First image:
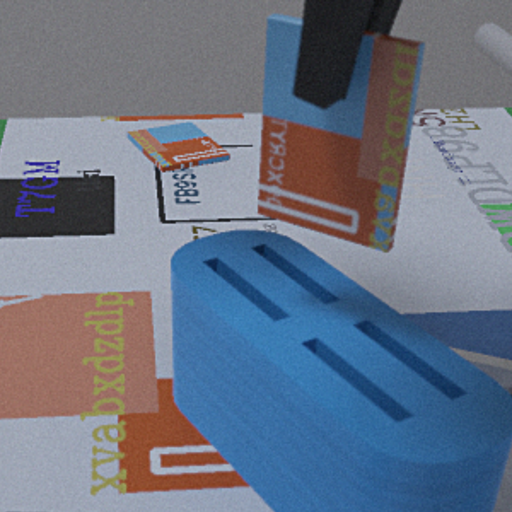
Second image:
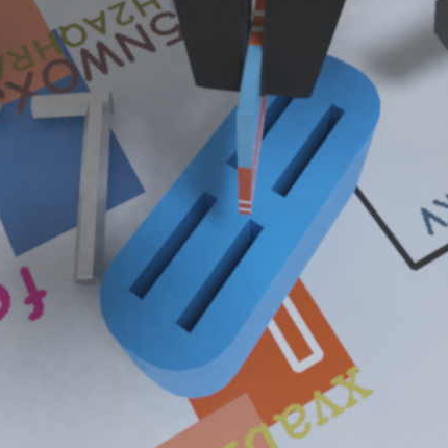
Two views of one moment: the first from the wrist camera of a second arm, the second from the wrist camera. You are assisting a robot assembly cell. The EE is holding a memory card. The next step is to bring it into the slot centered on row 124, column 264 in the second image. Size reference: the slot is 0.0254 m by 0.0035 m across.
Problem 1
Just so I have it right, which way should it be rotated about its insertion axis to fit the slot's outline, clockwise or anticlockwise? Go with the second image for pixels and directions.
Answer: Clockwise
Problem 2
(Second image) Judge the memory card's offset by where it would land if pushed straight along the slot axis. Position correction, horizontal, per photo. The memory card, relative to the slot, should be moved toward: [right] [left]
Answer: Right
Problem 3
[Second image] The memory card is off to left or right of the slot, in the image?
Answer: Left
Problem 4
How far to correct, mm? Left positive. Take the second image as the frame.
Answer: -2.1 mm
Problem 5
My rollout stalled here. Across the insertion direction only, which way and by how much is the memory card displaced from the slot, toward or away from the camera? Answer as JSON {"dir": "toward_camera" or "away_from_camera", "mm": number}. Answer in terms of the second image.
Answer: {"dir": "toward_camera", "mm": 17.7}
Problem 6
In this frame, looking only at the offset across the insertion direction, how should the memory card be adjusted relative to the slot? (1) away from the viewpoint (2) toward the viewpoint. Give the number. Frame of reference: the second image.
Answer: 1
